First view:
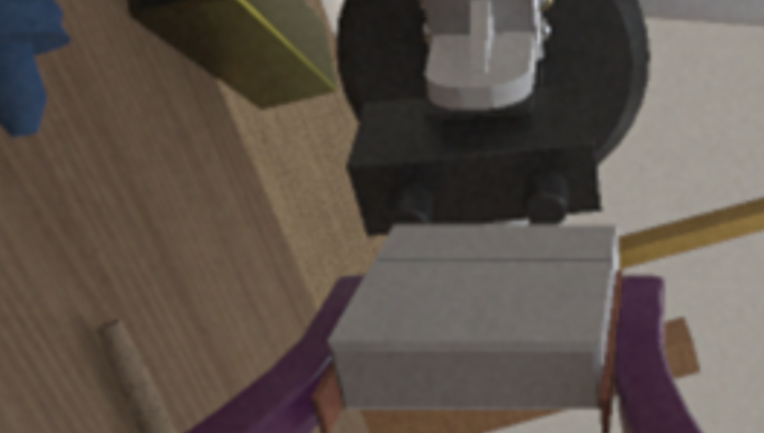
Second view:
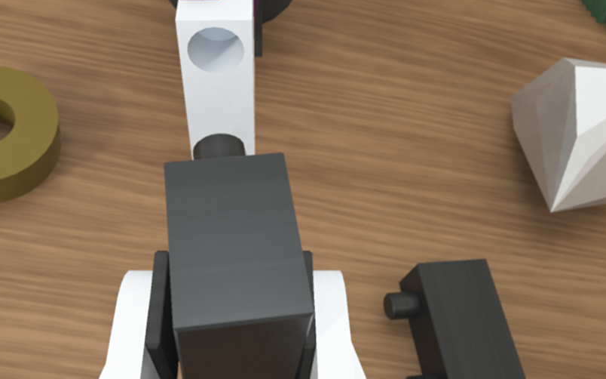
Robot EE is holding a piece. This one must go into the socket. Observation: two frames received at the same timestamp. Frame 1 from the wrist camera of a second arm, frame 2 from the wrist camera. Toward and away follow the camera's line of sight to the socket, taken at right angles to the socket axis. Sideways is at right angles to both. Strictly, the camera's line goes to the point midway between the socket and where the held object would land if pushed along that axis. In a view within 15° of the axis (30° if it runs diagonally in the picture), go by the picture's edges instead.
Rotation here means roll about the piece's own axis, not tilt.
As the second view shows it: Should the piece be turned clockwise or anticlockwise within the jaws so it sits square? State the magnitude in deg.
Anticlockwise, 3°
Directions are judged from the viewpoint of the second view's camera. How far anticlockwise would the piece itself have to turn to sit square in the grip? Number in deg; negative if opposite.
+3
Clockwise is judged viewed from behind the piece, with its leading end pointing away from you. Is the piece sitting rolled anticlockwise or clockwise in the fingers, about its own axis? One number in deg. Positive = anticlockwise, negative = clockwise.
-3
